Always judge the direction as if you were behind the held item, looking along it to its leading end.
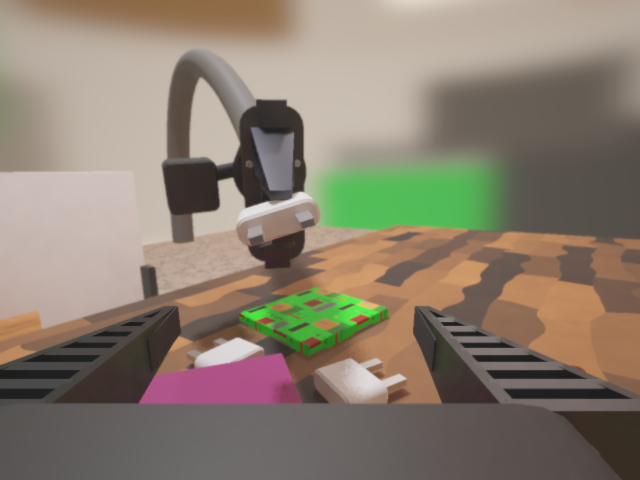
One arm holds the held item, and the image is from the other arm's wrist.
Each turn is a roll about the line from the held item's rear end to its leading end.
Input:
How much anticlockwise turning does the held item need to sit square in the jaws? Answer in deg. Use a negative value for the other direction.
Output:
15

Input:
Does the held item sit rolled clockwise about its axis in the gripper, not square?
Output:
yes

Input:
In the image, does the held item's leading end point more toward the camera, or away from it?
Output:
toward
